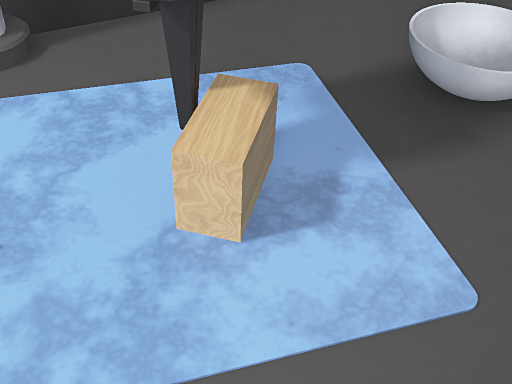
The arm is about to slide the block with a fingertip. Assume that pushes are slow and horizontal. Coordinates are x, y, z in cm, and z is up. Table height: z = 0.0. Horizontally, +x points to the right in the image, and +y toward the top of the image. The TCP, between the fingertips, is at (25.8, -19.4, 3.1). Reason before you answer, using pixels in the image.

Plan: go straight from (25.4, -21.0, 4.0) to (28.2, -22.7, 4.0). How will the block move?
Center of mass: (228, 154)
Path: (180, 130) to (217, 145)
Looking along the push, its line passes 0.2 cm right of the center of mass.
That leaves almost no lever to turn it.
Answer: It slides along with almost no turn.
